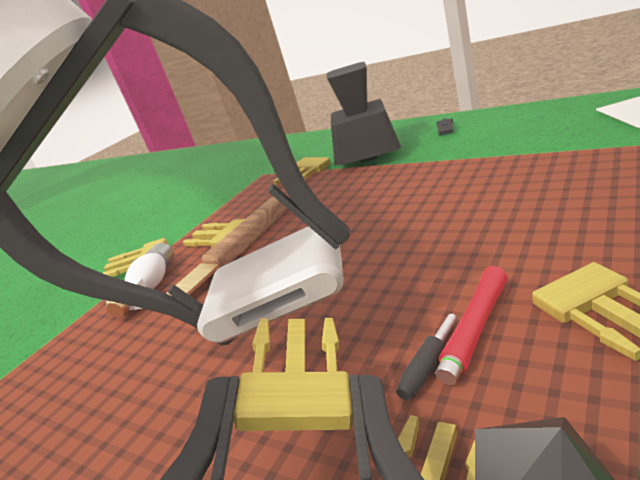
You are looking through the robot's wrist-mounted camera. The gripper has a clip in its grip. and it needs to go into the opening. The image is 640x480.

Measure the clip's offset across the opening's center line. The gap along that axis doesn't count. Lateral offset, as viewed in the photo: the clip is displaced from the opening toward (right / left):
Right
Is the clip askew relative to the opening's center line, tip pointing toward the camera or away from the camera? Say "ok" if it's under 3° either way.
ok
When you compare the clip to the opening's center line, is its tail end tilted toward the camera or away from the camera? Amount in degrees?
1.0° toward
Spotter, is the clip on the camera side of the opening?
No
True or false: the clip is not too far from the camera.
False
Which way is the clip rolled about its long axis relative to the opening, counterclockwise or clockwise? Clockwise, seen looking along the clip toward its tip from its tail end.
Clockwise
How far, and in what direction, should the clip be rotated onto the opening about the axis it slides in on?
27.4 degrees counterclockwise
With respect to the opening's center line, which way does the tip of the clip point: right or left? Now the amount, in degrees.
0.6° left
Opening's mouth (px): [268, 307]
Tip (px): [296, 322]
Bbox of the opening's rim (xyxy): [230, 287, 307, 327]
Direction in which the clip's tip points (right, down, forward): [-0.02, -0.45, 0.89]
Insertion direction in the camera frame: [-0.01, -0.47, 0.89]
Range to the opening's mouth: 18.3 cm
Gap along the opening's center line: 6 mm
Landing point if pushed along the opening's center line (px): [297, 313]
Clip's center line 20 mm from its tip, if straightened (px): [294, 360]
